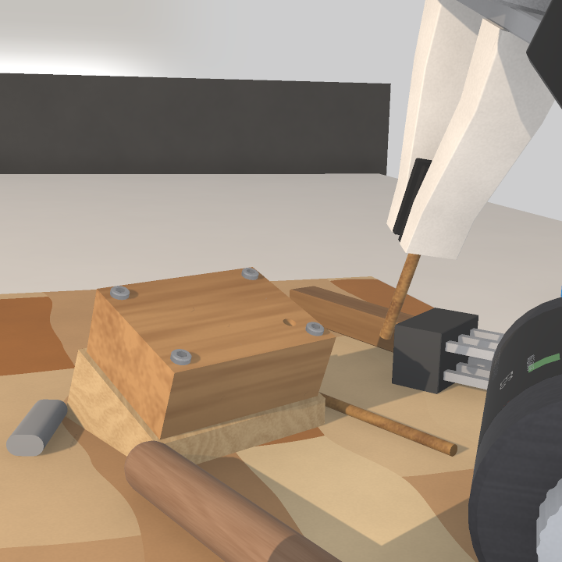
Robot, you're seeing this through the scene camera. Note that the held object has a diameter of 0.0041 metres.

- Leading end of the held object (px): (385, 336)
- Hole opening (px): (289, 322)
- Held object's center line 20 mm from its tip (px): (402, 287)
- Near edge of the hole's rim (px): (288, 325)
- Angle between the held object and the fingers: 0.9°
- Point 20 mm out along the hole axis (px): (304, 271)
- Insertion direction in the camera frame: [-0.24, 0.86, 0.45]
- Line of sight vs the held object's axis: 61.7°
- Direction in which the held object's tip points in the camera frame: [-0.24, 0.86, 0.45]
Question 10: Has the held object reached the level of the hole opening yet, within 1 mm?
Yes
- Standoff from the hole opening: 0 mm
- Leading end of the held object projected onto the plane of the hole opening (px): (384, 336)
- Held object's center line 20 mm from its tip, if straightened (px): (402, 287)
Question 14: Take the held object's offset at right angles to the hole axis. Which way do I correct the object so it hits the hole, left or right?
left
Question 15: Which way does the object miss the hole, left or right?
right
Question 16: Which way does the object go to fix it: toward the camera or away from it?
Toward the camera, 11 mm.
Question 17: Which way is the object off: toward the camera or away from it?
Away from the camera, 11 mm.
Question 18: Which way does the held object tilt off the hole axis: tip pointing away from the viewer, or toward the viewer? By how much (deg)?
0.1° away
